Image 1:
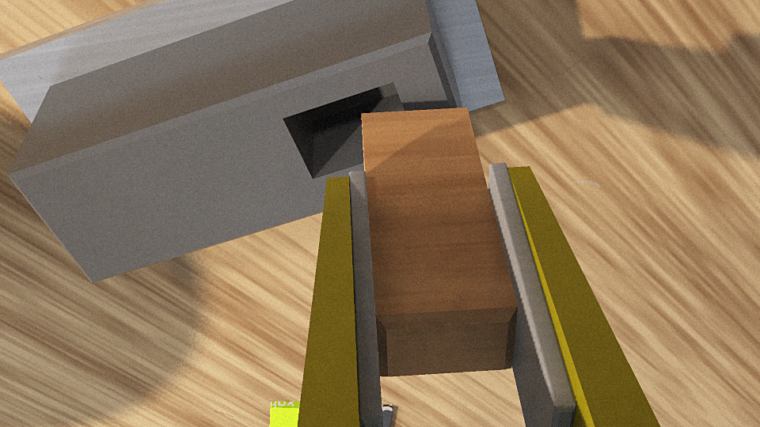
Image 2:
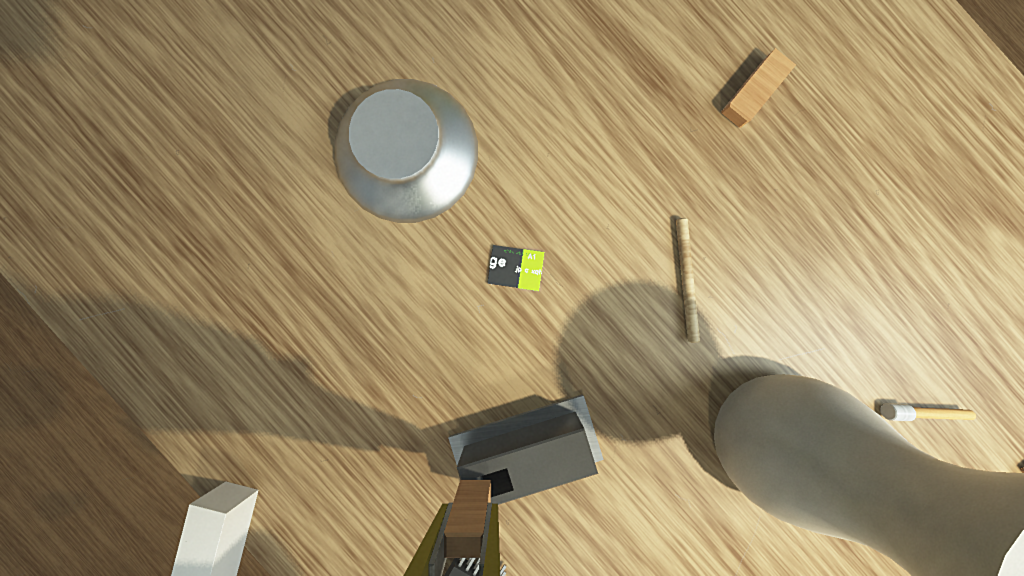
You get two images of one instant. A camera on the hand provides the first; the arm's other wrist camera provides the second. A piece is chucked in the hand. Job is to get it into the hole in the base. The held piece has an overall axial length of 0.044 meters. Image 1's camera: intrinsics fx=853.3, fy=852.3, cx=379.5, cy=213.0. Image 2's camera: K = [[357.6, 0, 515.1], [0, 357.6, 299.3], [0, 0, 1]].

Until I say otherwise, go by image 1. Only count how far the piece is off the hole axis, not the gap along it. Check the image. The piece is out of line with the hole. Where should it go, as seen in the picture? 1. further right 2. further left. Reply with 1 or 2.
2
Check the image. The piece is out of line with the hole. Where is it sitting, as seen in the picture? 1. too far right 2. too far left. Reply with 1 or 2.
1
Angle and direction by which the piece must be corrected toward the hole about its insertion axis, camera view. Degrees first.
17° counterclockwise
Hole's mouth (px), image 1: [351, 132]
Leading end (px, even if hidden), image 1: [413, 134]
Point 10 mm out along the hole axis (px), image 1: [353, 169]
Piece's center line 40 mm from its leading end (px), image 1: [442, 323]
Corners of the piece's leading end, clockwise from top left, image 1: [368, 115], [458, 110], [457, 153], [370, 158]
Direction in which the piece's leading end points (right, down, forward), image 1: [-0.05, -0.62, 0.78]
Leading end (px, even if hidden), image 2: [475, 488]
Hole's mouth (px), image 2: [494, 484]
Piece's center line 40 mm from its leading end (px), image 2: [464, 540]
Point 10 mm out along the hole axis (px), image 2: [493, 494]
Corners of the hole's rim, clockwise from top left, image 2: [474, 478], [507, 468], [514, 490], [481, 500]
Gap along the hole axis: 2.8 mm
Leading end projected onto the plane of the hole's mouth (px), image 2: [476, 485]
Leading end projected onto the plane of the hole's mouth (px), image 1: [412, 124]
